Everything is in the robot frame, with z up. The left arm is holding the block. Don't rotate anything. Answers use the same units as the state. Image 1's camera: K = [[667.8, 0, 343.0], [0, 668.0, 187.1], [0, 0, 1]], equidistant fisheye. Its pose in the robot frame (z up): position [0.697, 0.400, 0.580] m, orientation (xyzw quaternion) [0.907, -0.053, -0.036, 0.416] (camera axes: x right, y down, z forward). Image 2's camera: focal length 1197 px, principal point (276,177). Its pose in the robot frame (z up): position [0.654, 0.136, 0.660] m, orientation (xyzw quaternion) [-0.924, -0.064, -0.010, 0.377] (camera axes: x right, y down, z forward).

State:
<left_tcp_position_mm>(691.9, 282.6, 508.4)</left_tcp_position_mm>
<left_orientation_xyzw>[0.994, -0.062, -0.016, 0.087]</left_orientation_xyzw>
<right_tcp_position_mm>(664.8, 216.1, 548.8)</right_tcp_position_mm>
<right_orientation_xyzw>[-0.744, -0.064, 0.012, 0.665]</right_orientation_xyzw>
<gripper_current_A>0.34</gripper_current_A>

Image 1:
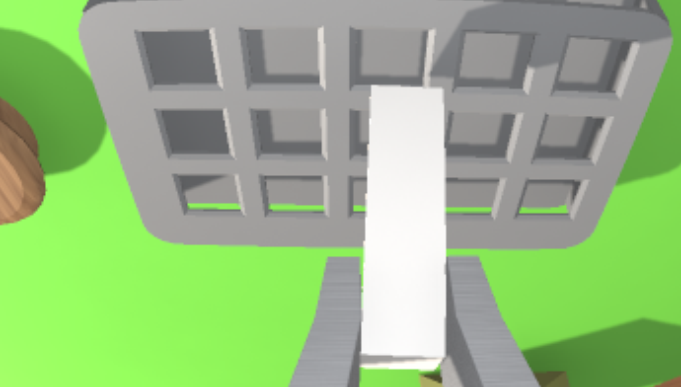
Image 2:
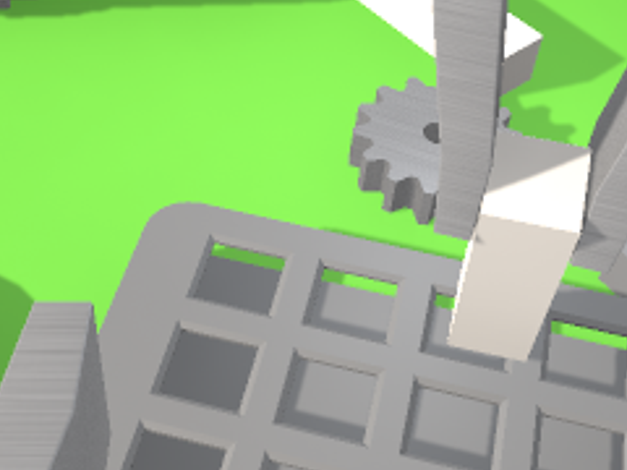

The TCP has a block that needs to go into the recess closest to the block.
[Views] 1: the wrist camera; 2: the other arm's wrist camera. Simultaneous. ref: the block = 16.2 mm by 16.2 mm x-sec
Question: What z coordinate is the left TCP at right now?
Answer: 508.4

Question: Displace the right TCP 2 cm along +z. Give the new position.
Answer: (664.8, 216.1, 568.8)

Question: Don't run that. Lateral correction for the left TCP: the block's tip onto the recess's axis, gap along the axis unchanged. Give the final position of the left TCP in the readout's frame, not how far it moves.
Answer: (689.3, 287.7, 508.4)
